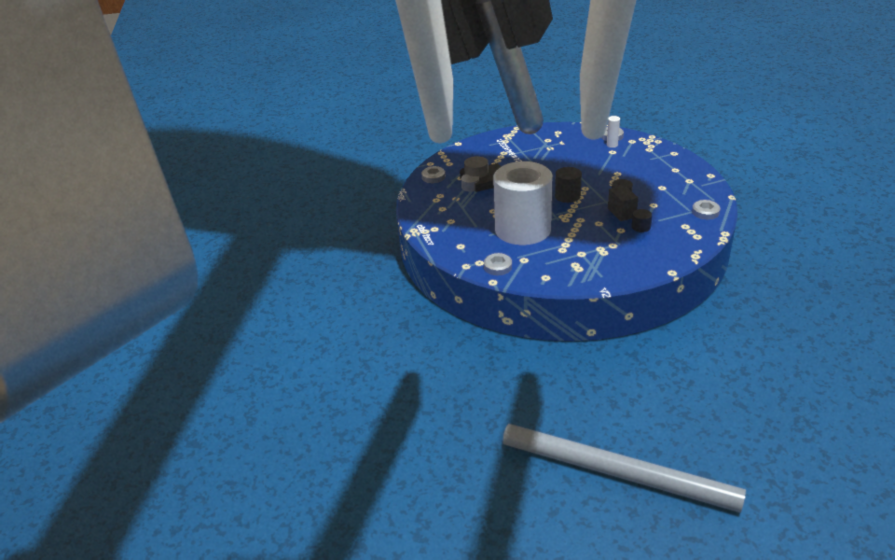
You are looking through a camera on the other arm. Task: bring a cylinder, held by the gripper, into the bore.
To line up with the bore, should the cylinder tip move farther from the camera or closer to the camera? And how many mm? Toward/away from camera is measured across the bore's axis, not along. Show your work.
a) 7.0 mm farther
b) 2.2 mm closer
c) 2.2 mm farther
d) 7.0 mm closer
Tip at [533, 132], bore at [522, 174]
Gap along the axis ≈ 9.9 mm
Pushed straight in, it lands at [533, 169]
Its miss has a component of 4.5 px farther from the camera
Scale that way ≈ 2.04 px/mm
Offset = 4.5 / 2.04 = 2.2 mm
Answer: b
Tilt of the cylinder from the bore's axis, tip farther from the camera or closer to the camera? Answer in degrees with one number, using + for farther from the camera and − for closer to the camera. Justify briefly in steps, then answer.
If it were straight, the cylinder would be seen about 64° from end-on
It's seen about 67° from end-on
Its tail end leans 67 - 64 = 3° farther from the camera, so its tip points closer to the camera
Answer: -3
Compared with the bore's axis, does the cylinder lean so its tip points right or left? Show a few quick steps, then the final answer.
Tip at [533, 132]
30 mm back along its center line: [492, 8]
If it were straight, that would be at [534, 1]
The difference has a component of 42.4 px left
At about 4.74 px/mm, that's 42.4 / 4.74 = 8.9 mm
Its tail end leans asin(8.9 / 30) = 17° that way, so its tip points right
Answer: right
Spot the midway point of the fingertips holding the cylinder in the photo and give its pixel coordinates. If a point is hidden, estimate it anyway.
[501, 41]
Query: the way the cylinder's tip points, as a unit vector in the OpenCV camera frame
[0.35, 0.78, 0.51]
